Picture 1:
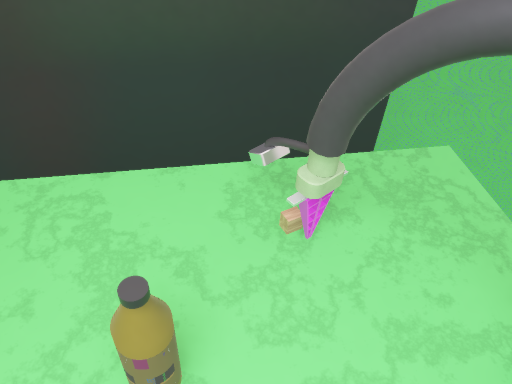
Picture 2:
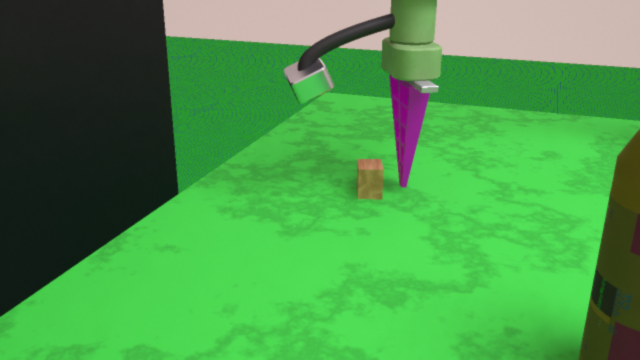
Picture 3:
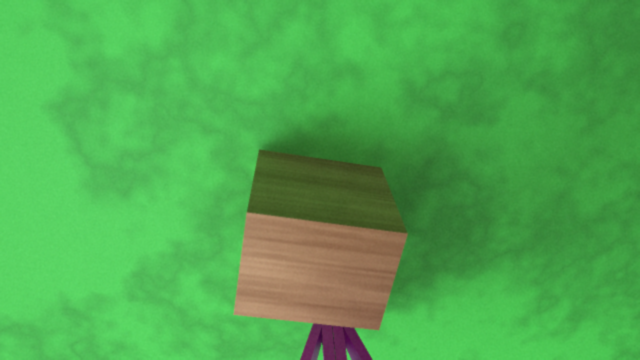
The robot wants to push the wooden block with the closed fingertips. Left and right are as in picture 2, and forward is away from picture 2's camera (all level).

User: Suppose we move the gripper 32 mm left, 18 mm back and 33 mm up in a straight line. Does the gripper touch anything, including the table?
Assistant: Yes
